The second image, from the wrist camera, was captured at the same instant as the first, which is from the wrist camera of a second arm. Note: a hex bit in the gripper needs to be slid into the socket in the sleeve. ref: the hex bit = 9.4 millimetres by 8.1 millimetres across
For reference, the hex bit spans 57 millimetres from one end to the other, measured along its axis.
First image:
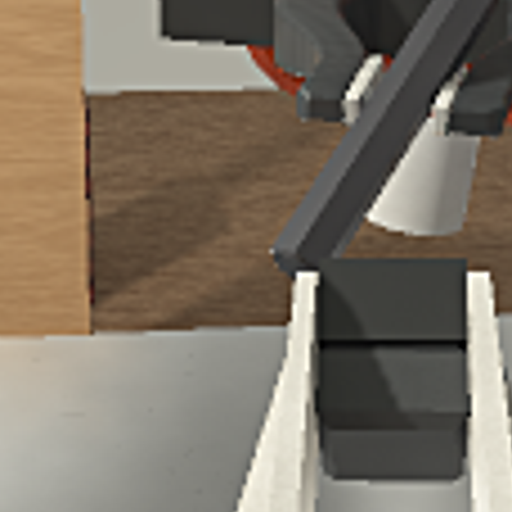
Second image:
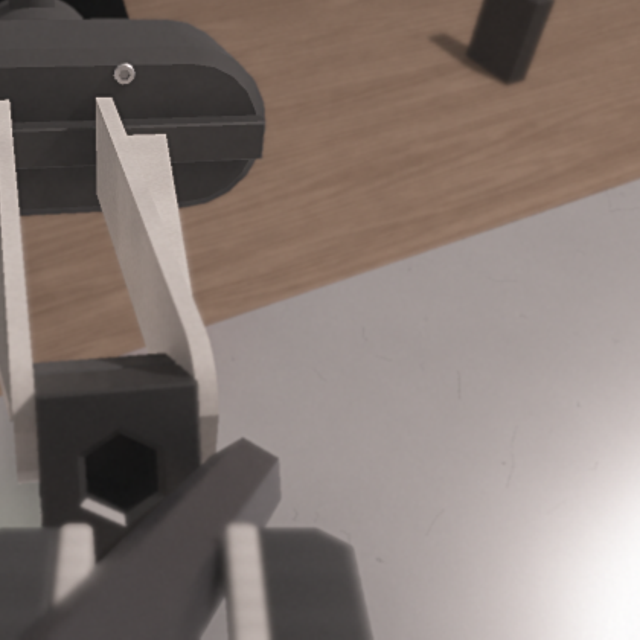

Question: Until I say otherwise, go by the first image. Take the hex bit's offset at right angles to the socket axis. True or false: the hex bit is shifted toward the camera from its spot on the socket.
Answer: False
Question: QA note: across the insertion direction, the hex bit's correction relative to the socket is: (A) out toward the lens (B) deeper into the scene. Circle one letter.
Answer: A
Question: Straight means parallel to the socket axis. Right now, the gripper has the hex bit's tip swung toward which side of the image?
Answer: Left
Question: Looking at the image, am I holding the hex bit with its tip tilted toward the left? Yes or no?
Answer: Yes
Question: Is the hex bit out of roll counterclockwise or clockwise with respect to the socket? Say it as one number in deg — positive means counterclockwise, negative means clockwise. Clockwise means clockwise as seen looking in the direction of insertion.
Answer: +1
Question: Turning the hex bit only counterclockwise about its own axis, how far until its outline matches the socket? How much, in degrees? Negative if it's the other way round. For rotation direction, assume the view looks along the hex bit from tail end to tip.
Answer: -1
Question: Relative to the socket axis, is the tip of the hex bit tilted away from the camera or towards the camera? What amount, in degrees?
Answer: away, 4°
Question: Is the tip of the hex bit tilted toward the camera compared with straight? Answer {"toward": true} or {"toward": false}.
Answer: {"toward": false}
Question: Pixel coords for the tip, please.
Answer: (295, 270)
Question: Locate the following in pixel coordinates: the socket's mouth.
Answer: (392, 295)
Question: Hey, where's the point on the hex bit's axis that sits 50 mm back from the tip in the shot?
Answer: (456, 16)
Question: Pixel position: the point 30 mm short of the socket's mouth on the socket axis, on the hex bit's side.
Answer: (392, 121)
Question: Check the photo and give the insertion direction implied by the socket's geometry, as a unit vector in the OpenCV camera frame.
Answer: [-0.06, 0.86, -0.50]
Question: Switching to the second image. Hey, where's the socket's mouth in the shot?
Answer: (122, 476)
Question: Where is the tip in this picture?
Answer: (246, 476)
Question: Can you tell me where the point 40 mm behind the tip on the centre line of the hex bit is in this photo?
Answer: (120, 634)
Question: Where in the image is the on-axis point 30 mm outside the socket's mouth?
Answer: (170, 589)
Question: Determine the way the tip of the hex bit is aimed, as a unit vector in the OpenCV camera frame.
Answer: [0.32, -0.04, 0.95]
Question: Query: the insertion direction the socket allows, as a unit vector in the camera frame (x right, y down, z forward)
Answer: [-0.17, -0.06, 0.98]
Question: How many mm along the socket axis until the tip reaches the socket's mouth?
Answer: 4.2 mm
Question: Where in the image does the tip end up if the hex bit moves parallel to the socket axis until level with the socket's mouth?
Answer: (236, 465)
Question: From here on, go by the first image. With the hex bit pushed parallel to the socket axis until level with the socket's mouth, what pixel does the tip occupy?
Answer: (294, 295)
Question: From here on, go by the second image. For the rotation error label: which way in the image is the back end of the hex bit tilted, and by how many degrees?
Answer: Left, 28°
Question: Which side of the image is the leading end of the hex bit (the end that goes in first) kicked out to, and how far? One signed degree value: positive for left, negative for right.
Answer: -28°
